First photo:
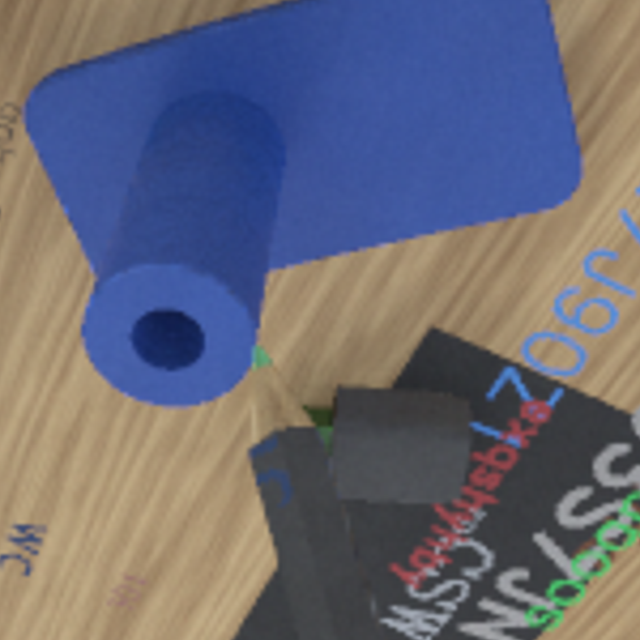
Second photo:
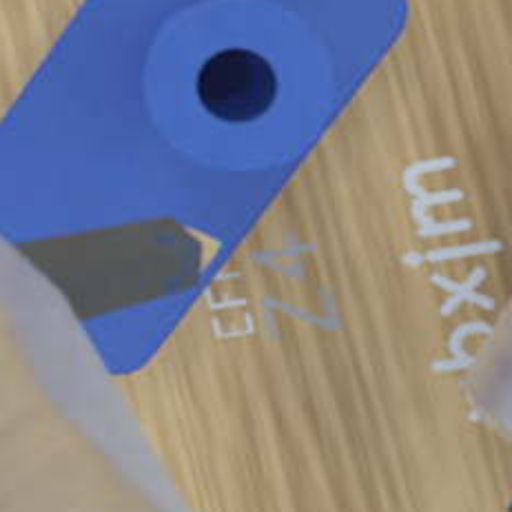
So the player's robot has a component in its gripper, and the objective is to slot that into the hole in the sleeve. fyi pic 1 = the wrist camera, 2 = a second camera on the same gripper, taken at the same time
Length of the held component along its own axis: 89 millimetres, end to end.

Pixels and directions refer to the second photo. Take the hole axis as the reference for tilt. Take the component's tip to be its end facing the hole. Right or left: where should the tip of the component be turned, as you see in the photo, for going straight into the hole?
left
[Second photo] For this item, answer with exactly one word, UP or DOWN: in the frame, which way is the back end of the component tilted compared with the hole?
UP
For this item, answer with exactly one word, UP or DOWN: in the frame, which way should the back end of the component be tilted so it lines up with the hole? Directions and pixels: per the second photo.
DOWN
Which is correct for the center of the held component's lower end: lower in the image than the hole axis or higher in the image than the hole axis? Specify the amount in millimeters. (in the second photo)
17.9 mm lower
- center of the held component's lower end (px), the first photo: (258, 347)
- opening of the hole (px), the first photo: (168, 340)
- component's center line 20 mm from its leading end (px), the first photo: (300, 494)
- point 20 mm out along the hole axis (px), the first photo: (145, 436)
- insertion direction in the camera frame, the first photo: [-0.01, -0.75, 0.66]
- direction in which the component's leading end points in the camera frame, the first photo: [-0.29, -0.89, 0.36]
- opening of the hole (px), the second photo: (236, 85)
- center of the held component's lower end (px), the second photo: (216, 244)
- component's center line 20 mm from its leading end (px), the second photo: (141, 262)
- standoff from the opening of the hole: 17.8 mm
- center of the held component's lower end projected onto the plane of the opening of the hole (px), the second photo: (208, 218)
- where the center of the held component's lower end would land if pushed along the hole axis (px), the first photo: (270, 266)
